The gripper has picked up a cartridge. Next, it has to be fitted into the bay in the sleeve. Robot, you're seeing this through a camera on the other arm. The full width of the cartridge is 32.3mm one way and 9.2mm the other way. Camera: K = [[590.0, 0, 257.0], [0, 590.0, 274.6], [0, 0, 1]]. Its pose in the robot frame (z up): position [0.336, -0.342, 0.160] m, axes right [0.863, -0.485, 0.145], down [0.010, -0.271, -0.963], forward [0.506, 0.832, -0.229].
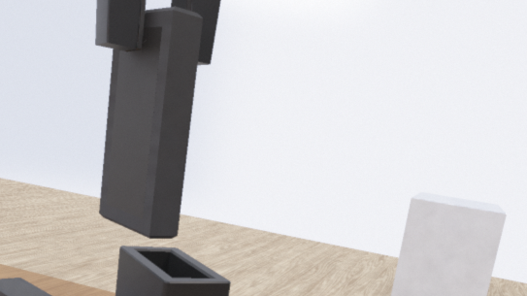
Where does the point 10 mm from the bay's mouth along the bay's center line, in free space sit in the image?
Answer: (175, 231)
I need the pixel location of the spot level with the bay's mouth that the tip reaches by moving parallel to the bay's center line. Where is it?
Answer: (132, 262)
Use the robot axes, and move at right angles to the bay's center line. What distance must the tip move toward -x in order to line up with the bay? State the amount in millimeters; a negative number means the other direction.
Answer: -13.6
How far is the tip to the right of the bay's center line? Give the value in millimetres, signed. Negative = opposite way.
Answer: -12.1
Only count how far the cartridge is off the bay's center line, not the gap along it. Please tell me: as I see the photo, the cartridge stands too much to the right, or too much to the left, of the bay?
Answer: Too much to the left
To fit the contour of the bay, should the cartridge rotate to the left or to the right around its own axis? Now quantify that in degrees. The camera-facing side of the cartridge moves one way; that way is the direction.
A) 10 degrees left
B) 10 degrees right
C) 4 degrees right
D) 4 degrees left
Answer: A
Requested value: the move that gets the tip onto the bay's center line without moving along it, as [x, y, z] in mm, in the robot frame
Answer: [13.6, 1.7, 0.0]
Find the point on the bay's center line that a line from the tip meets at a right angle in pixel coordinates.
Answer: (175, 228)
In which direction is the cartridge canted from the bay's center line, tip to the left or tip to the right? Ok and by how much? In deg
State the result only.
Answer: 0 degrees
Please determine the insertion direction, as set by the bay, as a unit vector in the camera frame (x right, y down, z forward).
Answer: [-0.15, 0.96, 0.23]
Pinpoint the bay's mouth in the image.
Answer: (171, 262)
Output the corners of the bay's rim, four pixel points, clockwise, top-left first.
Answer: (135, 248), (170, 249), (213, 277), (173, 277)
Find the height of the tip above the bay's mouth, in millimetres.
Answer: 10.9 mm
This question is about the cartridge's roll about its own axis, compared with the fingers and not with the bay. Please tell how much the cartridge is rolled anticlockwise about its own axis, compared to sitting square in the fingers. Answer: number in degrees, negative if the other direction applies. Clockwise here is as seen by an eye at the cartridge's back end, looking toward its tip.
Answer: 10
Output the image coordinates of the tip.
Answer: (135, 227)
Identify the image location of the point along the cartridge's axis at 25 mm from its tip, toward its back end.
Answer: (144, 144)
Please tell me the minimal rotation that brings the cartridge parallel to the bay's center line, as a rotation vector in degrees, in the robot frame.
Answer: [0, 0, 0]
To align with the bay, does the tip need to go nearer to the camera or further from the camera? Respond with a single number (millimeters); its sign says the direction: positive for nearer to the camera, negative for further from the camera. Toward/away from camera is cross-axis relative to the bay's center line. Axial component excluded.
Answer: -6.4
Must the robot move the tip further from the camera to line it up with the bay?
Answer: Yes
